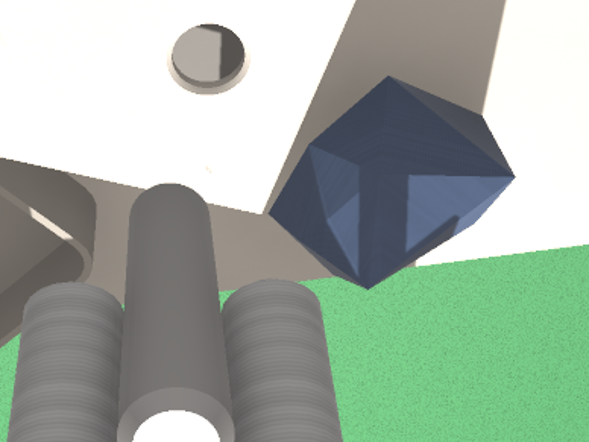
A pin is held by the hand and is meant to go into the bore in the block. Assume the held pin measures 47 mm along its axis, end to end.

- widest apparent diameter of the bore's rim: 74 px
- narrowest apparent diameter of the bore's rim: 64 px
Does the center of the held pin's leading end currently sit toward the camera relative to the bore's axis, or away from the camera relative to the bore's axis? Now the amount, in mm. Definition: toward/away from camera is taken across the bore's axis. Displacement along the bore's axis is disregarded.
7.2 mm away
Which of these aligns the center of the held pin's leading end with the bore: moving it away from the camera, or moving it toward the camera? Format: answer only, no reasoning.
toward
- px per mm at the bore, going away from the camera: 6.0
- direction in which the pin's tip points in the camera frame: [-0.03, -0.43, 0.90]
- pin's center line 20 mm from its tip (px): (171, 292)
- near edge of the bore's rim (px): (207, 26)
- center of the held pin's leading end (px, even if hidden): (169, 215)
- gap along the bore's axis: 26.6 mm
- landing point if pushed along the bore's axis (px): (167, 103)
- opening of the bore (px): (208, 59)
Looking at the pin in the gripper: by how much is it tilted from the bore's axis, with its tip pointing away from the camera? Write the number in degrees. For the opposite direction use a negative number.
+13.6
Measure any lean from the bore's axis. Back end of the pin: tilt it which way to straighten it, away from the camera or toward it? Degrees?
Away from the camera, 13.6°
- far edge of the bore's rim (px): (209, 90)
